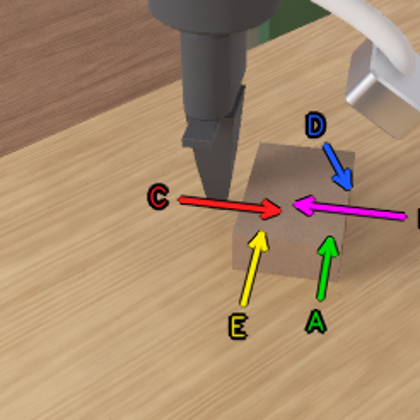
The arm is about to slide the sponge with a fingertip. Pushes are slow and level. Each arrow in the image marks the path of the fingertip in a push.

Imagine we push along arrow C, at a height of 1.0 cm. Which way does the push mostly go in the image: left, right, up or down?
right

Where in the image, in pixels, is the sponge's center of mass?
(296, 208)

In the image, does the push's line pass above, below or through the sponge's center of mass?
Through it

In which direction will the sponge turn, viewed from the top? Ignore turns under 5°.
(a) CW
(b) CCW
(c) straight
c
